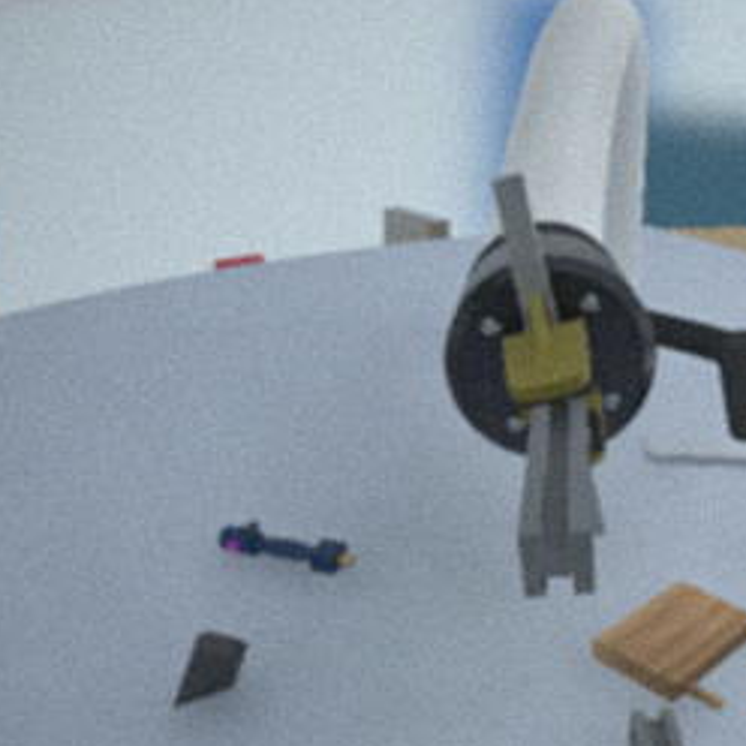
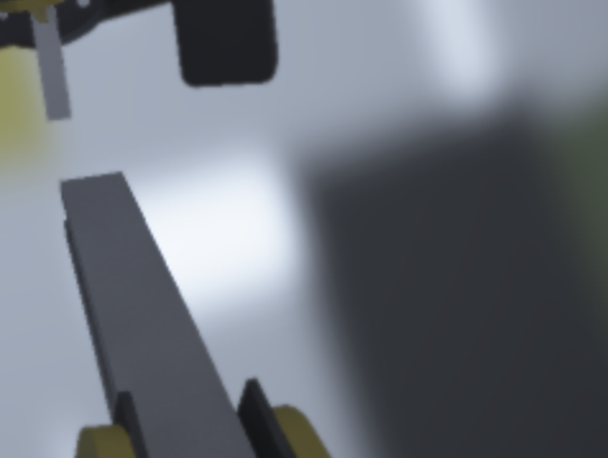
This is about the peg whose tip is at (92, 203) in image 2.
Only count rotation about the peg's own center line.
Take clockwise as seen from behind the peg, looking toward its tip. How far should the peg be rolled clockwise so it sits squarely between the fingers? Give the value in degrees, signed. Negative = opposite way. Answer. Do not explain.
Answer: +9
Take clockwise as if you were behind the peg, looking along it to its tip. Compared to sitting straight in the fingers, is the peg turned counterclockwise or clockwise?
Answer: Counterclockwise
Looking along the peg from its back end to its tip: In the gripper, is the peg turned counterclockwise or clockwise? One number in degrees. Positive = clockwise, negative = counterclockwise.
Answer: -9
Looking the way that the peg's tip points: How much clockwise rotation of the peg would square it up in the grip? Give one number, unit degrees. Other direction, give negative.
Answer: +9
